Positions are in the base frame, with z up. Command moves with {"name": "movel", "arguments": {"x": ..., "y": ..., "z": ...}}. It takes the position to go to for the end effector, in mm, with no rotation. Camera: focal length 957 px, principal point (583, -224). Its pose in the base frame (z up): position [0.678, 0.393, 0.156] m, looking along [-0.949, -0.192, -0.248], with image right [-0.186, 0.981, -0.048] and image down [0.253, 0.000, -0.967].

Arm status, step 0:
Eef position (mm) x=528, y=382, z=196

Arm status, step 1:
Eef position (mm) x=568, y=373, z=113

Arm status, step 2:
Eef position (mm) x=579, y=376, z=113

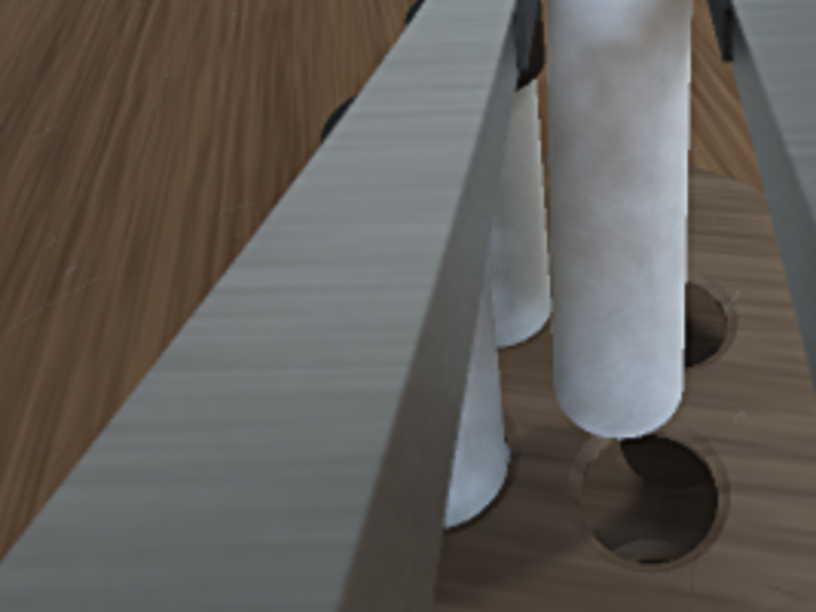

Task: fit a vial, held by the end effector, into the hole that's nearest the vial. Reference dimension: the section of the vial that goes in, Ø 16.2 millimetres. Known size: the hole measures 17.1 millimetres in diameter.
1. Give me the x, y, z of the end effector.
x=579, y=376, z=113
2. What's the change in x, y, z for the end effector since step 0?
x=51, y=-6, z=-83
